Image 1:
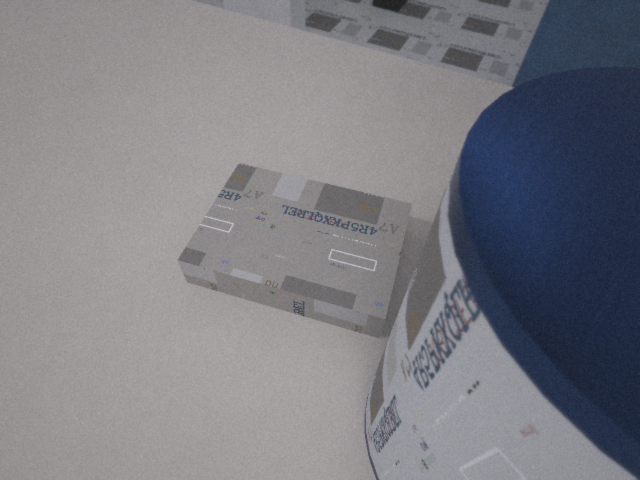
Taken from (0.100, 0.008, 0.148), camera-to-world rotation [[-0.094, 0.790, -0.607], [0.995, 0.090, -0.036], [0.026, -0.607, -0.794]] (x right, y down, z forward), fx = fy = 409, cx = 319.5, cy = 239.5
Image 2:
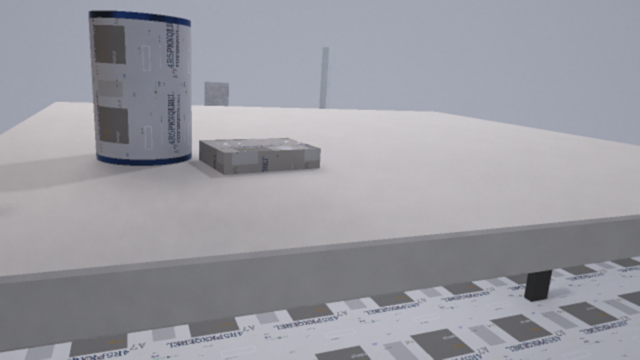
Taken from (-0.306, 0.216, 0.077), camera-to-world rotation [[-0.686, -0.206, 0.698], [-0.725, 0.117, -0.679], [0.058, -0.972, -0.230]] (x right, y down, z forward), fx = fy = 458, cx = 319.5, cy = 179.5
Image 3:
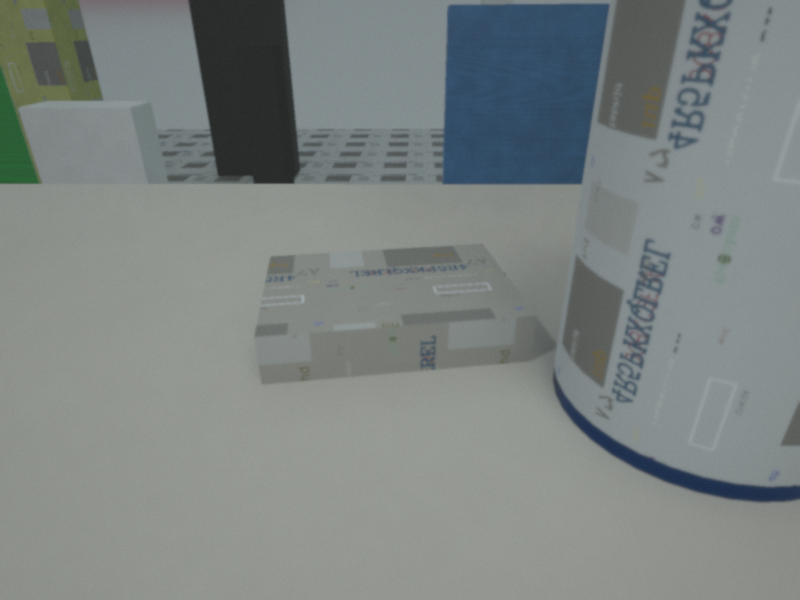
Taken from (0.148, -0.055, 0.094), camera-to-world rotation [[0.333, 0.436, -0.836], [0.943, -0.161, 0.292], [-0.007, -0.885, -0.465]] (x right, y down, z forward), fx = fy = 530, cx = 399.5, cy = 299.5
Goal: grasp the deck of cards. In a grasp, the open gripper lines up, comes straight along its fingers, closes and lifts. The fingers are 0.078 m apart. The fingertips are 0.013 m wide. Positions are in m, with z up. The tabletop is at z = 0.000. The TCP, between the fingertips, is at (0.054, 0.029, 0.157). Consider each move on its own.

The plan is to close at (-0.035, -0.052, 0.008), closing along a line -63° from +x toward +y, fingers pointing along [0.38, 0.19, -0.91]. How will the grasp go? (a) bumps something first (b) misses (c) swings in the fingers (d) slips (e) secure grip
d

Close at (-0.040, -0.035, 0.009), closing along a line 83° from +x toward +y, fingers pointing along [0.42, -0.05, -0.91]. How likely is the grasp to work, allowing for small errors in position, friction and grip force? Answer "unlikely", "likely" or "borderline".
unlikely
